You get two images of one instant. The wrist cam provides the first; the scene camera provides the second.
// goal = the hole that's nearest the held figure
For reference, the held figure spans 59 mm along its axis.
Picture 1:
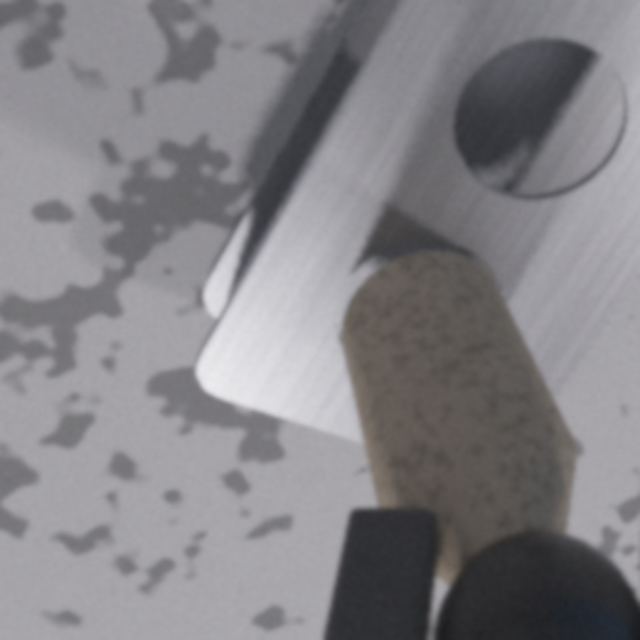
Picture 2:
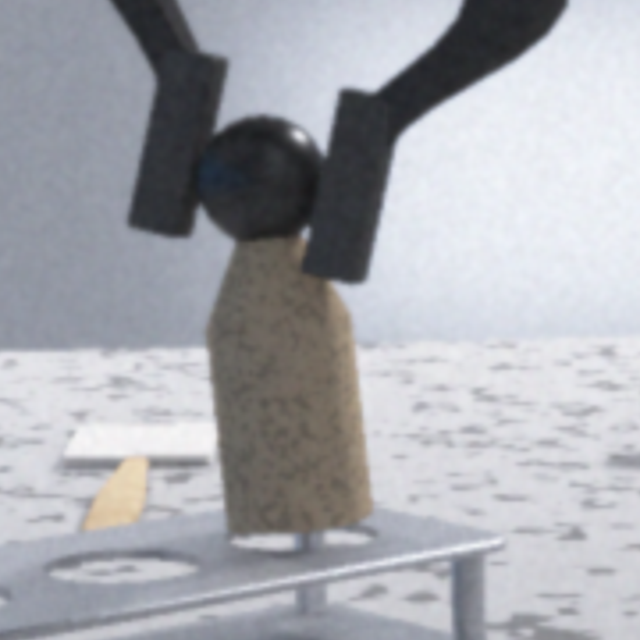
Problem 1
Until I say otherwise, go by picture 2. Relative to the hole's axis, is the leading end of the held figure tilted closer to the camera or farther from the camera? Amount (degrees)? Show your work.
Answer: If it were straight, the held figure would be seen about 79° from end-on
It's seen about 81° from end-on
Its tail end leans 81 - 79 = 2° farther from the camera, so its leading end points closer to the camera
=> Closer, 2°
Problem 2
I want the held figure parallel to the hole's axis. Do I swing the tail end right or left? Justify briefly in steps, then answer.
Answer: Leading end at [300, 521]
50 mm back along its center line: [261, 175]
If it were straight, that would be at [292, 174]
The difference has a component of 30.8 px left
At about 6.95 px/mm, that's 30.8 / 6.95 = 4.4 mm
Its tail end leans asin(4.4 / 50) = 5° that way, so its leading end points right
=> Right
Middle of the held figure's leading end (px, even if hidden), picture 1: [422, 321]
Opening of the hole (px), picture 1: [421, 314]
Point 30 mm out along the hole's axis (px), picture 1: [454, 484]
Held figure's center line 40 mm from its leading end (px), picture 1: [510, 566]
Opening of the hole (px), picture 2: [301, 534]
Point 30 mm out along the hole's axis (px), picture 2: [296, 326]
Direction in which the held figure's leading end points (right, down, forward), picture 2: [0.11, 0.99, -0.02]
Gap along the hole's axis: 1.9 mm
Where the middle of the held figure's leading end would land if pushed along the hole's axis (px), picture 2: [300, 534]
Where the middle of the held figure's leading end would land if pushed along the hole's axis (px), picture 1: [420, 312]
